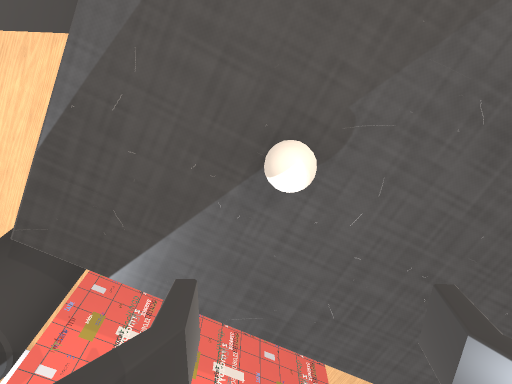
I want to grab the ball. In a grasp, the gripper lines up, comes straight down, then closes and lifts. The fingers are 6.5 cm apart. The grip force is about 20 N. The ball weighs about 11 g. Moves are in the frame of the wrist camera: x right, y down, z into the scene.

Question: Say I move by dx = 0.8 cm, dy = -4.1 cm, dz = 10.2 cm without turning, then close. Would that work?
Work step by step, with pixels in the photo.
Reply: Open fingertips: (241, 180) and (355, 182)
Their height above the table: 3.8 cm
Way in: clear.
Between the pads: nothing. They close 0.6 cm short of it.
Answer: No

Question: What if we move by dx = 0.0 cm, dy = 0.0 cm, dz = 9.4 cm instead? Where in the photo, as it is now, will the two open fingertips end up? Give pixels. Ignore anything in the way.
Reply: (226, 253) and (344, 256)

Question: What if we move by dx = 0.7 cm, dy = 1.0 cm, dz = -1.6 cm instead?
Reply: (216, 373) and (483, 378)

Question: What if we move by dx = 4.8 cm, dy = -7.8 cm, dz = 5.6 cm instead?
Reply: (326, 92) and (472, 95)

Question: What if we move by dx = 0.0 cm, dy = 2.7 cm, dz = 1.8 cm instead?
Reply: (207, 374) and (400, 378)

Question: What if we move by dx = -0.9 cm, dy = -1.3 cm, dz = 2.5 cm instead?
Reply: (185, 250) and (367, 254)

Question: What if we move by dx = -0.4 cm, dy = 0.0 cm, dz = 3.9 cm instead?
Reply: (204, 278) and (368, 281)
